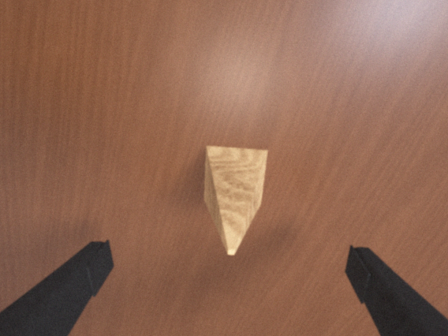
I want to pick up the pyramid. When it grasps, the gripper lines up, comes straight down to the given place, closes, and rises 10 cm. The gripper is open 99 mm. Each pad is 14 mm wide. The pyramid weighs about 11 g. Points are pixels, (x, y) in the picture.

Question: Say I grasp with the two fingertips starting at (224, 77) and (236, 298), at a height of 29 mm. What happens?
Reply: It's held firmly, and lifts cleanly.
